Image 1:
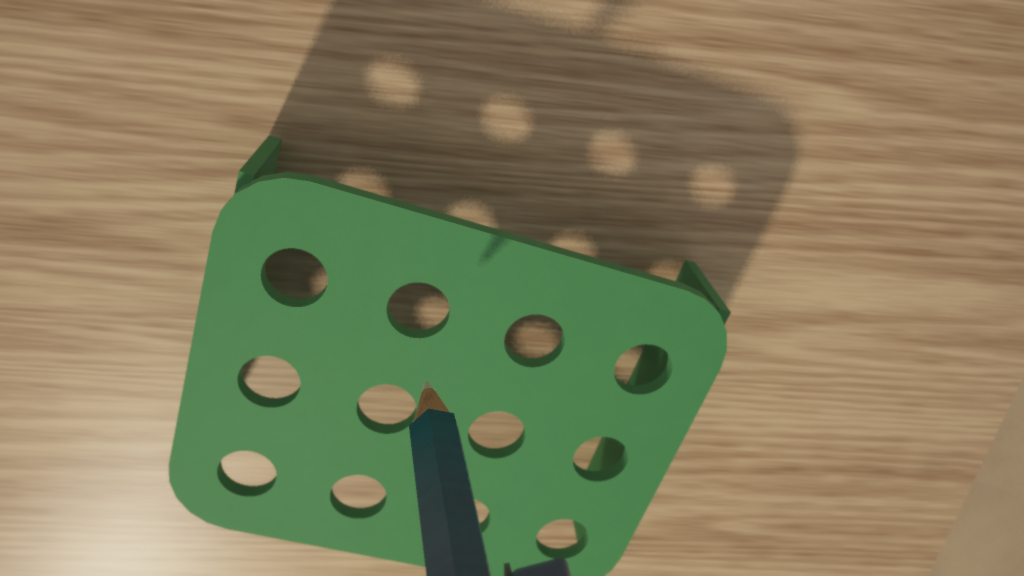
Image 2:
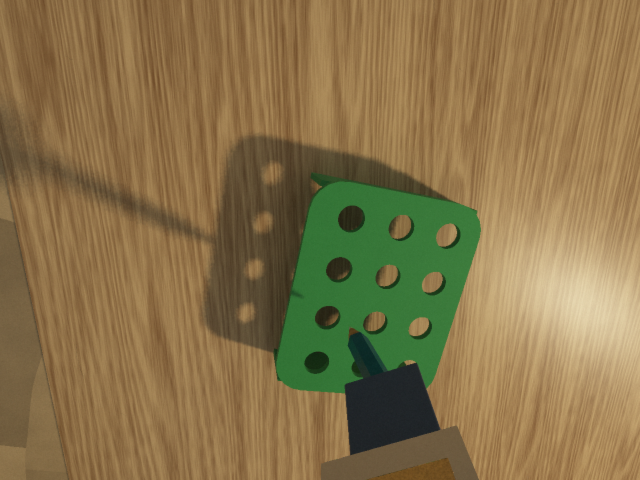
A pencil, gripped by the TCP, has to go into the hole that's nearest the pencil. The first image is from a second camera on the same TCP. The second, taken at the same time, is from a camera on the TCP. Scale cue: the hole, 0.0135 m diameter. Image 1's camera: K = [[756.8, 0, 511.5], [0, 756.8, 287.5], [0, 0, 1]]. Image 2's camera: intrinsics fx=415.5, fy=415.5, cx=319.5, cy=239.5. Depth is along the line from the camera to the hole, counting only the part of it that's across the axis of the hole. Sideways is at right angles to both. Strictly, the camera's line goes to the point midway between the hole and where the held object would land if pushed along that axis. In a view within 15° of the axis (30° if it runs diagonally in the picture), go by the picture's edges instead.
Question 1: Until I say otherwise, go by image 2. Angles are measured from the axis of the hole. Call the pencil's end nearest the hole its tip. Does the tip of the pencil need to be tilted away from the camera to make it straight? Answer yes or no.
no
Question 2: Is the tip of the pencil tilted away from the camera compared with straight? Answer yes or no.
yes
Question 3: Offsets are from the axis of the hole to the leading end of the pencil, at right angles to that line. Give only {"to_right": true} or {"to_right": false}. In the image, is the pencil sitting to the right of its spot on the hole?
{"to_right": true}
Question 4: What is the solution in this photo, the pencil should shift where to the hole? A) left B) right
A
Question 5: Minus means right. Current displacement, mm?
-8 mm
